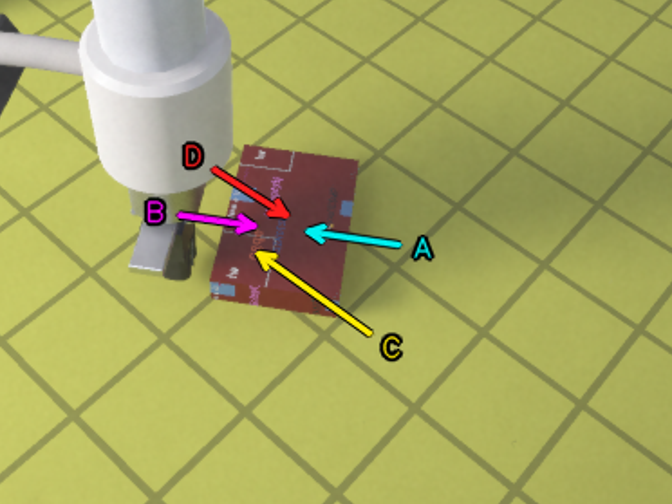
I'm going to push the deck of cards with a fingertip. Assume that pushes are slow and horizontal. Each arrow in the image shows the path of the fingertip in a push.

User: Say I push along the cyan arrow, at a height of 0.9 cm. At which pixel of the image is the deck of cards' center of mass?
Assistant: [288, 226]

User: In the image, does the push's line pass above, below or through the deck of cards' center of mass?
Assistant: Through it

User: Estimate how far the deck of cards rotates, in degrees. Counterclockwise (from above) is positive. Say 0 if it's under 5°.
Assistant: 0
